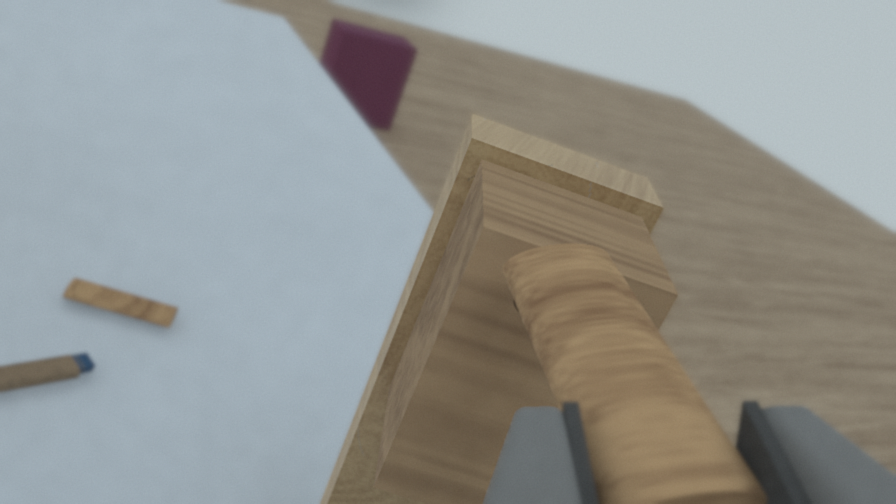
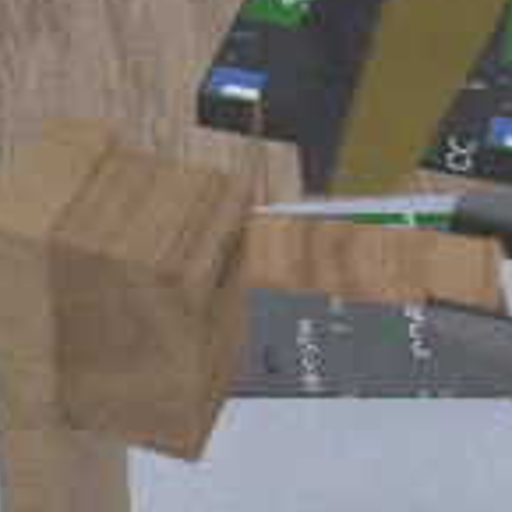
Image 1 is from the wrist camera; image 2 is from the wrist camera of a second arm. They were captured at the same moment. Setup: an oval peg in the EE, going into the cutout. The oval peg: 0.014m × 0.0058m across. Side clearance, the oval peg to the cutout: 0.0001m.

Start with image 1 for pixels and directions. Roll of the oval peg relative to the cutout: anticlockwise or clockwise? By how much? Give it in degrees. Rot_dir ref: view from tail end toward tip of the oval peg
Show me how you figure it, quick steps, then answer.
Across its tip, its midline runs from (503, 269) to (608, 259)
Matched to the cutout, that would run from (507, 251) to (603, 276)
So it's rolled about 22° anticlockwise
Answer: 22 degrees anticlockwise
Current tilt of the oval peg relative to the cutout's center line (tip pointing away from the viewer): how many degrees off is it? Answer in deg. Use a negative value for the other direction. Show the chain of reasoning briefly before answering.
Tip at (556, 264)
30 mm back along its center line: (640, 421)
If it were straight, that would be at (586, 405)
The difference has a component of 28.9 px away from the viewer
At about 8.66 px/mm, that's 28.9 / 8.66 = 3.3 mm
Its tail end leans asin(3.3 / 30) = 6° that way, so its tip points toward the viewer
Answer: -6
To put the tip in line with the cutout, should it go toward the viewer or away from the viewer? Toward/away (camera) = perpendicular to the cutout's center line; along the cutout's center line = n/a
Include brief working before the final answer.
Image 1: tip at (556, 264), cutout at (562, 315)
Image 2: tip at (247, 247), cutout at (229, 260)
Let g be the gap along the axis, d the offset away from image 1's camera, and s the offset to the right in image 1
s ≈ 0.6 mm
In image 1 it looks -6.4 mm out along the axis: 0.5 g + 0.86 d = -6.4
In image 2 it looks 2.3 mm out along the axis: 0.98 g + 0.21 d + 0.05 s = 2.3
Solving: g = 4.5 mm, d = -10.0 mm
Answer: Away
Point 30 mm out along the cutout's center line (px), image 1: (590, 459)
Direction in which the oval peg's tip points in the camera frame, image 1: [-0.15, -0.49, 0.86]
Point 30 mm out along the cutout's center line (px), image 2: (396, 303)
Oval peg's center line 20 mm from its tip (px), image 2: (366, 261)
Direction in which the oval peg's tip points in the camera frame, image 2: [-0.99, -0.11, 0.09]
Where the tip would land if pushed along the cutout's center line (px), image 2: (221, 240)
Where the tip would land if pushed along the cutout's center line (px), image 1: (553, 248)
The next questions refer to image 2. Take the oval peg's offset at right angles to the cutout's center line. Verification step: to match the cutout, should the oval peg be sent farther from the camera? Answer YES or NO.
YES
